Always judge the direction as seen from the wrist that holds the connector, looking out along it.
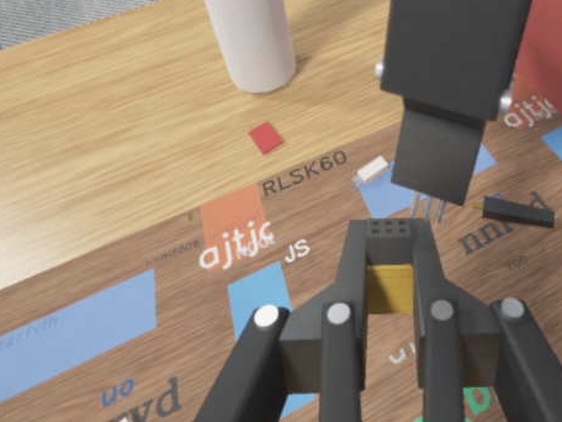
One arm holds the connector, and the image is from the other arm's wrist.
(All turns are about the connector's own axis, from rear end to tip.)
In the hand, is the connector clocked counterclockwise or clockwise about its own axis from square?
counterclockwise
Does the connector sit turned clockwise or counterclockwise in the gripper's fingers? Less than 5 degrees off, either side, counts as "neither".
counterclockwise
